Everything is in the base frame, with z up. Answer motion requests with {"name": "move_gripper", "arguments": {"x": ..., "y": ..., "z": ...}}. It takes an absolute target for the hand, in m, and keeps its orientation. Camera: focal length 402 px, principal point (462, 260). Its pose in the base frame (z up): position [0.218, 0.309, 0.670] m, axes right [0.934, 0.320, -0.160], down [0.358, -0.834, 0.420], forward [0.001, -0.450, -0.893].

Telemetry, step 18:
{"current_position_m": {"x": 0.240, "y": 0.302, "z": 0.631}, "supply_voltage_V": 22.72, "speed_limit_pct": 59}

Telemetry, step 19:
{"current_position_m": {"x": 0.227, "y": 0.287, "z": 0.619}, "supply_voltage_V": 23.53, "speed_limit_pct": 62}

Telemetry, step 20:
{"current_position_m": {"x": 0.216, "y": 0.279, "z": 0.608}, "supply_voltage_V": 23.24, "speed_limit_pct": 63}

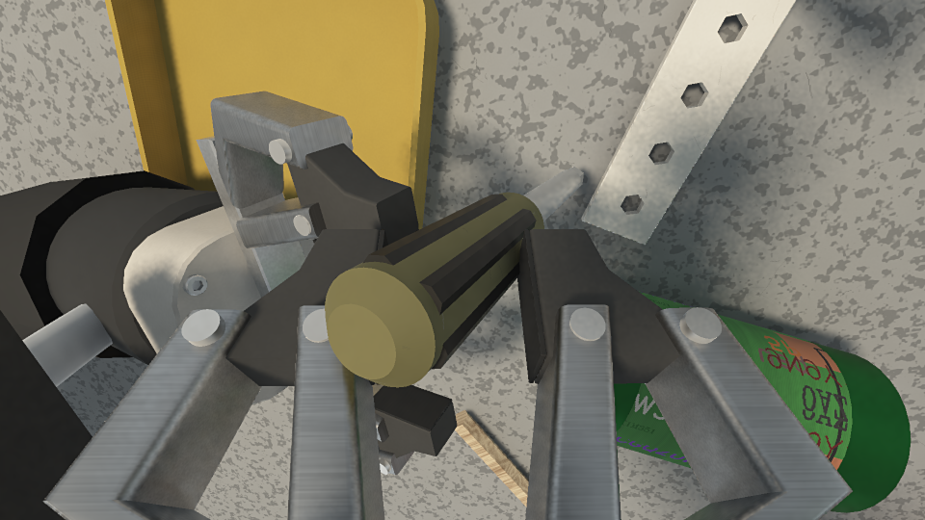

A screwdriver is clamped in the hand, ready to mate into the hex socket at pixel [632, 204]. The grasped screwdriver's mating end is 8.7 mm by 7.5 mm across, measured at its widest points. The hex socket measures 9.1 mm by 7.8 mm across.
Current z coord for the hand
0.608
